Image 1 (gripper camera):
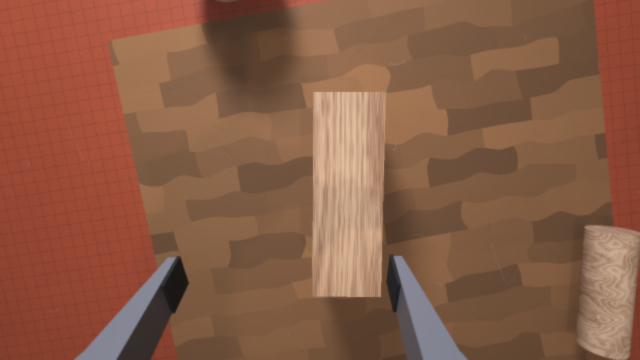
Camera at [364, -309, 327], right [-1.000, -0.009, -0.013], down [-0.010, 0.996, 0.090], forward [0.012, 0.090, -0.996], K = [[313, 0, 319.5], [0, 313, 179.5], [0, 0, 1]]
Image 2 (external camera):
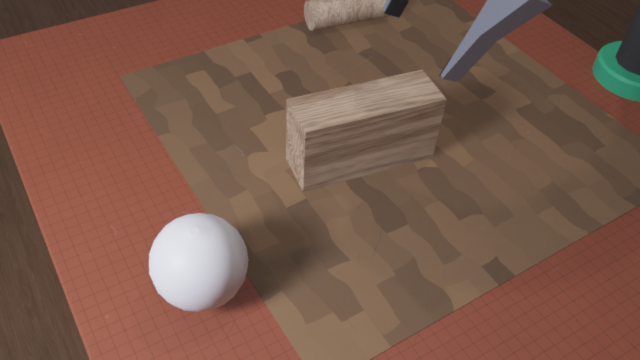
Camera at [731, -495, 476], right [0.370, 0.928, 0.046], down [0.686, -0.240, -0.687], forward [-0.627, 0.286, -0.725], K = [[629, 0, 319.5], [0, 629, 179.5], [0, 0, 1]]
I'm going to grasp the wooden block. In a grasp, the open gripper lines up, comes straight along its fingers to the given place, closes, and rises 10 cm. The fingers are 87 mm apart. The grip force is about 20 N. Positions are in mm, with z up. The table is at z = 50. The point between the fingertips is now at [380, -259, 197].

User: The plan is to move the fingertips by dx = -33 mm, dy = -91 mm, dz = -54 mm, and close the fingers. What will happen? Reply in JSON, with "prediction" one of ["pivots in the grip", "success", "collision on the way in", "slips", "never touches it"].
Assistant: {"prediction": "never touches it"}
